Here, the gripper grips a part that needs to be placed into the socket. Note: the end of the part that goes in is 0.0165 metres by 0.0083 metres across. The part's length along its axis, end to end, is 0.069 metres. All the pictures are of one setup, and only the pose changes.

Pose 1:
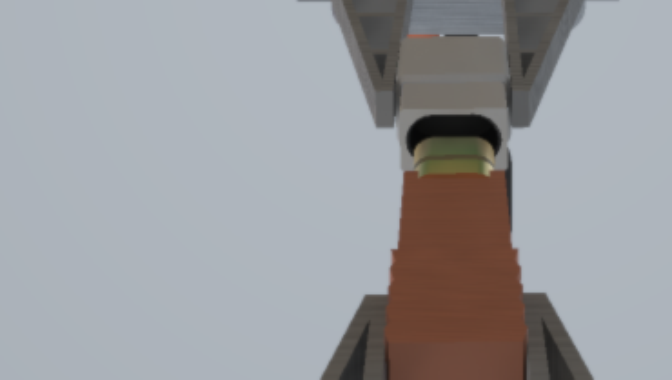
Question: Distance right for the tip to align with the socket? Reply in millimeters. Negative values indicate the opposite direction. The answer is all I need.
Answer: 0.0
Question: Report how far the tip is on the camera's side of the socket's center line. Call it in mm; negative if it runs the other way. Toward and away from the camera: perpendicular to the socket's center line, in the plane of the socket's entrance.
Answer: 0.0
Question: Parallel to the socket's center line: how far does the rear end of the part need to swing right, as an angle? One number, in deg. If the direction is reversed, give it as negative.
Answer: 0
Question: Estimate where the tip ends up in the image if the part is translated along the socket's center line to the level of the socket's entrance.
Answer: [453, 140]

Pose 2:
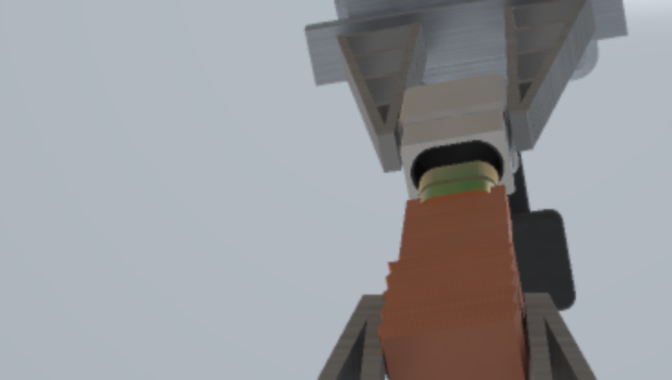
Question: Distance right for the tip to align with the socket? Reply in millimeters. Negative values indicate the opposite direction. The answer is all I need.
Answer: -0.4
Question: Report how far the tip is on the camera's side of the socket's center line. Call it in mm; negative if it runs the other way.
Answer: 0.6
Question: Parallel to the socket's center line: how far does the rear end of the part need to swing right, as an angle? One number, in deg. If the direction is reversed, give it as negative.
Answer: 0
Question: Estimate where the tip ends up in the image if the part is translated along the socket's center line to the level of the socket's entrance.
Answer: [459, 167]

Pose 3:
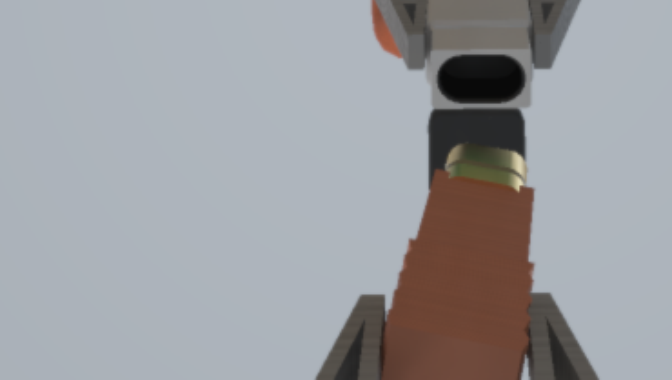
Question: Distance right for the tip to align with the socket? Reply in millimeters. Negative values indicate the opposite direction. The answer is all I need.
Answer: -0.1
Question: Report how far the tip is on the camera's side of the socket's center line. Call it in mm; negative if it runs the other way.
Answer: -7.2
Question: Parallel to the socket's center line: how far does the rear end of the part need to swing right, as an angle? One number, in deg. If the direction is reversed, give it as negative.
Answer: 6
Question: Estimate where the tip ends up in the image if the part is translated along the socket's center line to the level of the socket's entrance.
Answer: [483, 108]

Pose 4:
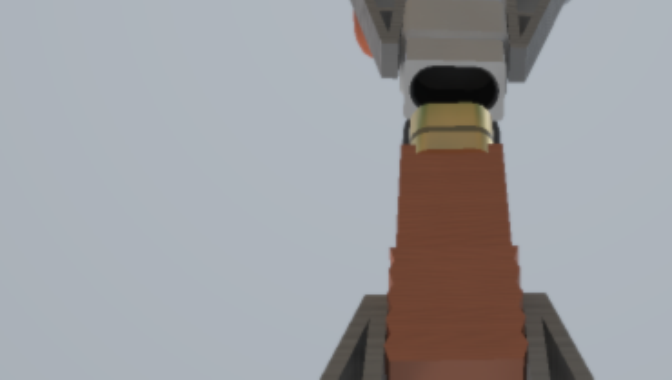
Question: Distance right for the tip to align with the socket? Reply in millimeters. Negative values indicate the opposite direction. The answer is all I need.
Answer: 0.8
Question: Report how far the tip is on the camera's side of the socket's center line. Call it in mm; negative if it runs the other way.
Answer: 4.8
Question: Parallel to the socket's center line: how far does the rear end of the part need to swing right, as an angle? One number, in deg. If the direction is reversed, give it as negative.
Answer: 0
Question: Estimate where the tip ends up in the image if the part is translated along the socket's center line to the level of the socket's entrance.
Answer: [450, 70]

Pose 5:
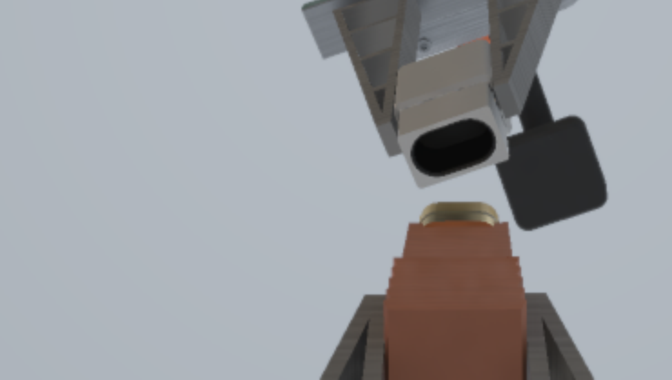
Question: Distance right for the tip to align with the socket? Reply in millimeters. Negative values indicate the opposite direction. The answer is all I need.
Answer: -1.0
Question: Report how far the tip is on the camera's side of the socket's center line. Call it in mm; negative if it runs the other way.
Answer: -2.7
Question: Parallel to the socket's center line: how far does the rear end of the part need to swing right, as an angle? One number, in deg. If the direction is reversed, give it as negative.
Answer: 1
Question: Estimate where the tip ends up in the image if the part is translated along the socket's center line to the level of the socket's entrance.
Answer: [457, 158]

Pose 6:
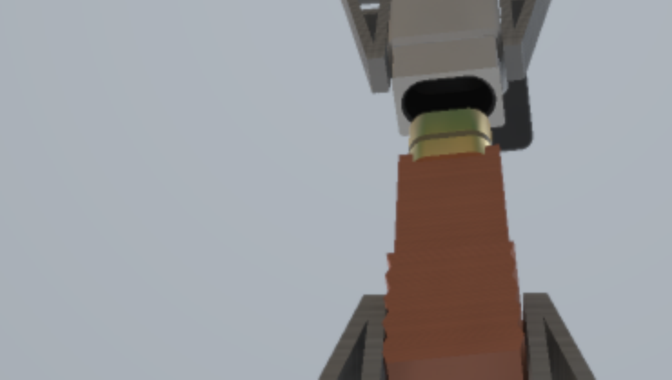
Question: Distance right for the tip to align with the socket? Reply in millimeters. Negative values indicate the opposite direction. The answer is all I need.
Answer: -0.1
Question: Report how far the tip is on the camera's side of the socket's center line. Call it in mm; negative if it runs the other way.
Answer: 0.2
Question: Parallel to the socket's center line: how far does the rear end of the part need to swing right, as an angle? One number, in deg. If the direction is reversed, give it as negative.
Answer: 0
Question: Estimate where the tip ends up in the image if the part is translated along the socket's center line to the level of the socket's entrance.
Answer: [449, 101]

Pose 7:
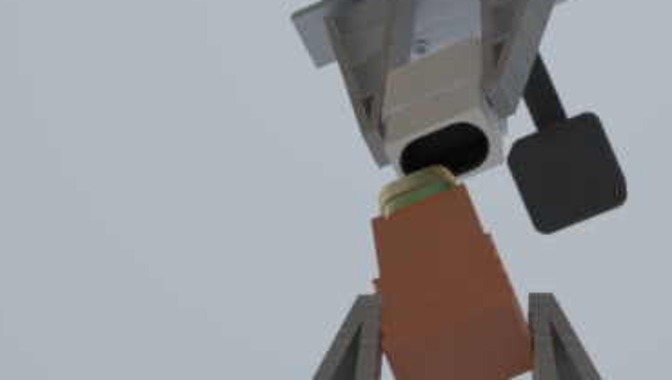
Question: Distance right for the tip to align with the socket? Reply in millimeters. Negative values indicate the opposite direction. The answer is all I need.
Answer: 5.7
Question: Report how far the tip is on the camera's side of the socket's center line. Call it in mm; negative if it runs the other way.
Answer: -2.8
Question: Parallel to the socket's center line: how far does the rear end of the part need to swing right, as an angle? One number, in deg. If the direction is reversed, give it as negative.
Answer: -7
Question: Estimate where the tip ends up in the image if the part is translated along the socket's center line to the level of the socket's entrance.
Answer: [417, 165]

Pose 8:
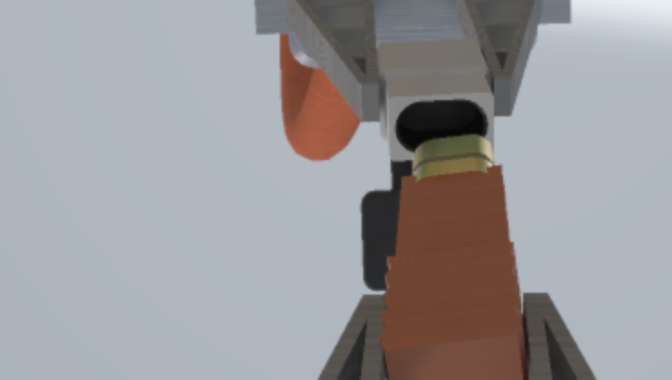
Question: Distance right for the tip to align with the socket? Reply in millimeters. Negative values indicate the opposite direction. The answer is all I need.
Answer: -0.8
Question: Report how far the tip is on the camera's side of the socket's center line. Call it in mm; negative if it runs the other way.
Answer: -1.6
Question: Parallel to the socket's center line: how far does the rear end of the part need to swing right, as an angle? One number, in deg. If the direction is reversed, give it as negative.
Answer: 7
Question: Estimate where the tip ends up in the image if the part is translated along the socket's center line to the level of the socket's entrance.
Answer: [447, 132]
